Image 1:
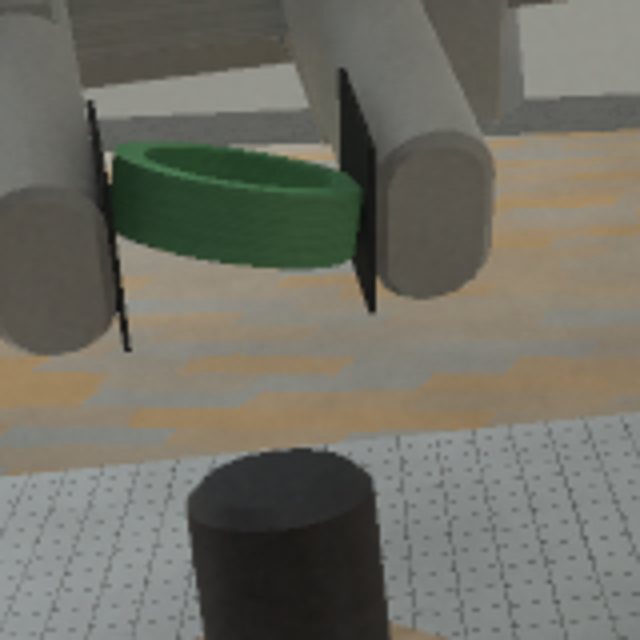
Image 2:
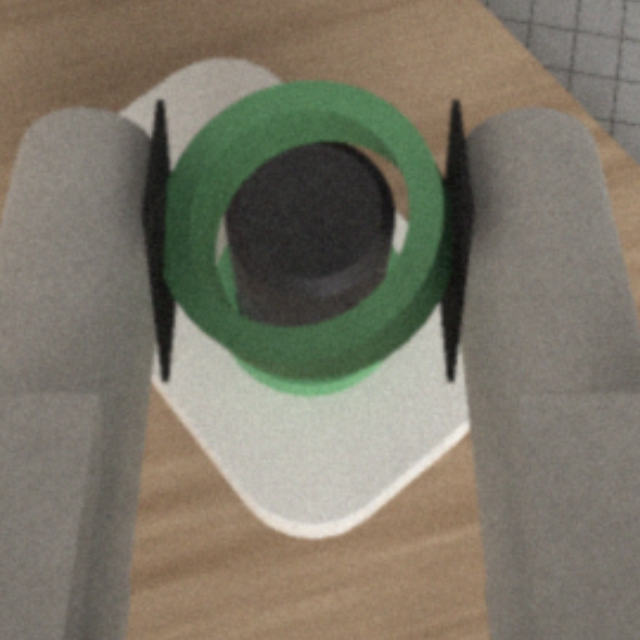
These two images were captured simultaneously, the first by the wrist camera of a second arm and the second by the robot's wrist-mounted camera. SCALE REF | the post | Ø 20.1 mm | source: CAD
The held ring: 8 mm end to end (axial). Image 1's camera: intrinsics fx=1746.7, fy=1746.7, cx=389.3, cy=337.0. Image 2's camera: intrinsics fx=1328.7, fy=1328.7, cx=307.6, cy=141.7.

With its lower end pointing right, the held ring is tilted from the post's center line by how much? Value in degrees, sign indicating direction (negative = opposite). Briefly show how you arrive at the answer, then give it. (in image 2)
Lower end at [318, 241]
10 mm back along its center line: [290, 208]
If it were straight, that would be at [319, 206]
The difference has a component of 28.9 px left
At about 11.24 px/mm, that's 28.9 / 11.24 = 2.6 mm
Its top leans asin(2.6 / 10) = 15° that way, so its lower end points right
Answer: 15

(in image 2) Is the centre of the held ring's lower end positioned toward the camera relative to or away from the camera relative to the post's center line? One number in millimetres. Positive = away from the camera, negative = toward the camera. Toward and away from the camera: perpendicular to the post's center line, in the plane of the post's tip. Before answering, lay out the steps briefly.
Image 2: lower end at [318, 241], post at [310, 209]
Image 1: lower end at [229, 238], post at [277, 477]
Let g be the gap along the axis, d the offset away from image 2's camera, and s the offset to the right in image 2
s ≈ 0.9 mm
In image 2 it looks -3.0 mm out along the axis: 0.33 g + 0.94 d - 0.01 s = -3.0
In image 1 it looks 26.1 mm out along the axis: 0.93 g - 0.36 d - 0.03 s = 26.1
Solving: g = 23.6 mm, d = -11.5 mm
Answer: -11.5

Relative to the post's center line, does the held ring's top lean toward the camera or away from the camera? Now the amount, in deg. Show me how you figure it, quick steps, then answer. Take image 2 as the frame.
Lower end at [318, 241]
10 mm back along its center line: [290, 208]
If it were straight, that would be at [319, 206]
The difference has a component of 0.7 px toward the camera
At about 10.61 px/mm, that's 0.7 / 10.61 = 0.1 mm
Its top leans asin(0.1 / 10) = 1° that way, so its lower end points away from the camera
Answer: toward, 1°
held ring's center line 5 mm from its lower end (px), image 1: [236, 193]
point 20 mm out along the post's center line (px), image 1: [255, 296]
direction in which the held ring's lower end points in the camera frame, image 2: [0.26, 0.36, 0.90]
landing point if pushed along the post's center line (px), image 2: [317, 306]
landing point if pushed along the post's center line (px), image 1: [256, 443]
